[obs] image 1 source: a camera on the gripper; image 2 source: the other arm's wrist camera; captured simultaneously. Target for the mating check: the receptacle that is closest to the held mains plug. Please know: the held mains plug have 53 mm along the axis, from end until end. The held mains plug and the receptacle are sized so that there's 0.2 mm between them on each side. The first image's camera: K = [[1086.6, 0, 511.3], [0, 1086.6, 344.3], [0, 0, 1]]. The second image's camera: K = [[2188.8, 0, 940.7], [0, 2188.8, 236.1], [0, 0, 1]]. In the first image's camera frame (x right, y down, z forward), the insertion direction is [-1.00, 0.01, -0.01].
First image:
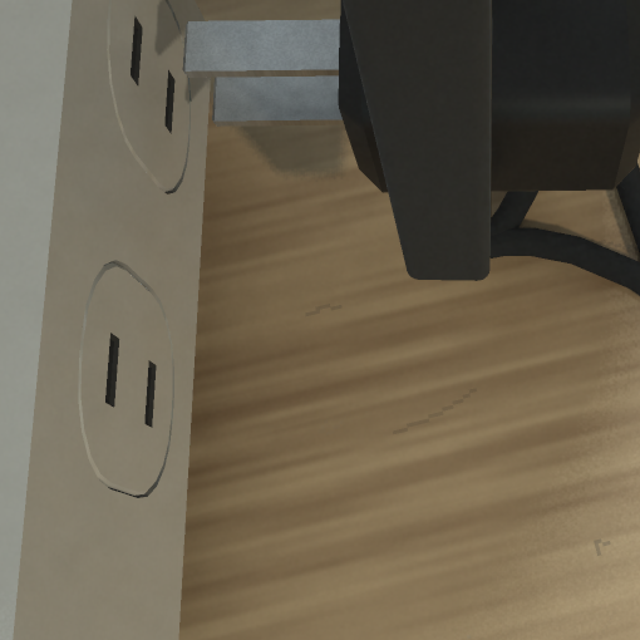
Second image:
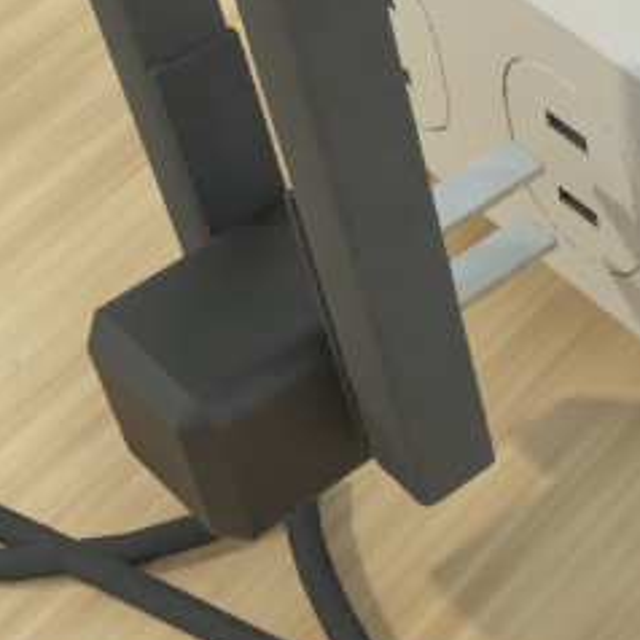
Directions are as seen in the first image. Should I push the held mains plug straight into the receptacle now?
Yes. It's lined up and straight, so guide it straight in.
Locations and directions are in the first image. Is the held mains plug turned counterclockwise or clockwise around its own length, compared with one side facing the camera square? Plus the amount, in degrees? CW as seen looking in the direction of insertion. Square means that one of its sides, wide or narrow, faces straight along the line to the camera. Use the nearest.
28 degrees clockwise
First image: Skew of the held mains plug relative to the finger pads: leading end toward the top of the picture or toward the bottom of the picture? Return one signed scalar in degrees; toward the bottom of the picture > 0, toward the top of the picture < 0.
2
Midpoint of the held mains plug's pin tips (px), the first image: x=200, y=76
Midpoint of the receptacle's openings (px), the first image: x=154, y=77
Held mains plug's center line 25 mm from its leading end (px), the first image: x=408, y=73
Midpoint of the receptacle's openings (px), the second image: x=572, y=170
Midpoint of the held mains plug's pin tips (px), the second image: x=536, y=192
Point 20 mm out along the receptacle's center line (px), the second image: x=439, y=256
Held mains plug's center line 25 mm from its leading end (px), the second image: x=364, y=303
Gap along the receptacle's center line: 6 mm
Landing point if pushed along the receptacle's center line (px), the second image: x=572, y=168
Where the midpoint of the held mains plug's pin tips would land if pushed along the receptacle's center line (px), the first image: x=153, y=76
